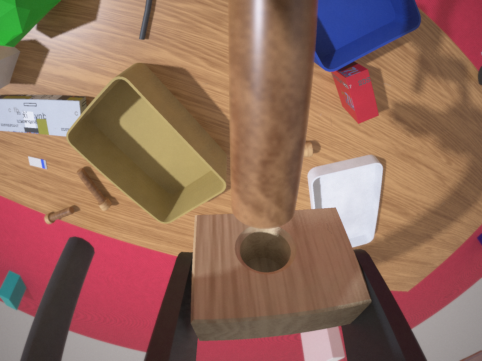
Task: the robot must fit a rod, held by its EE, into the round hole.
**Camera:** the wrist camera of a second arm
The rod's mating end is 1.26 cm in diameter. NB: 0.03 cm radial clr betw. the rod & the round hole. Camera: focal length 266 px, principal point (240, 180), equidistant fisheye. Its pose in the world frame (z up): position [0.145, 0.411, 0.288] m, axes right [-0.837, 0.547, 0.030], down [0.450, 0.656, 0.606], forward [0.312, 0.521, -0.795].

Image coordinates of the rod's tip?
(263, 210)

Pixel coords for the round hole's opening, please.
(265, 247)

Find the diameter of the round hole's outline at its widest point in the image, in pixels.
52

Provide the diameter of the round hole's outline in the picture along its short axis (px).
42

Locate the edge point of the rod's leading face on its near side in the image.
(260, 228)

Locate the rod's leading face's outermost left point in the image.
(237, 207)

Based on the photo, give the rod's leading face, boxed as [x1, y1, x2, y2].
[236, 194, 289, 228]

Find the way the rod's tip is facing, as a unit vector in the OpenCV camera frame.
[0.00, 0.83, 0.56]

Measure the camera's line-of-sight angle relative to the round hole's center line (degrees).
35

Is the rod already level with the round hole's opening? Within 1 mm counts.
No

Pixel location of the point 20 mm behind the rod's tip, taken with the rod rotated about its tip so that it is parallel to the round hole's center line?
(271, 120)

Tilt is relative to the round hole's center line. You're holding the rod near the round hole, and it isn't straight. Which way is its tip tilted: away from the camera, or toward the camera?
toward

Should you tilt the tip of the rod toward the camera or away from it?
away

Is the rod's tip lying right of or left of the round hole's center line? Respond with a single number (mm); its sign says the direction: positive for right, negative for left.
-1.6

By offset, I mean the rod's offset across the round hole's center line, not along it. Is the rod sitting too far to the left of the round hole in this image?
Yes

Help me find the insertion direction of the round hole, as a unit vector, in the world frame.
[0.55, 0.83, -0.06]

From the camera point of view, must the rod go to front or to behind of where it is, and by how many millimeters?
To behind, 2.9 mm

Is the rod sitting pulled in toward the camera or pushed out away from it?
Pulled in toward the camera, 2.9 mm.

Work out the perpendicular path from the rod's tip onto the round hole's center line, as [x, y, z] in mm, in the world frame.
[-1.9, 1.1, -2.5]

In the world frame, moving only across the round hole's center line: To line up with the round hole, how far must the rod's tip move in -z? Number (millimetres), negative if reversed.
2.5

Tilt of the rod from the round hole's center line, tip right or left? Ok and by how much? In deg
1° right
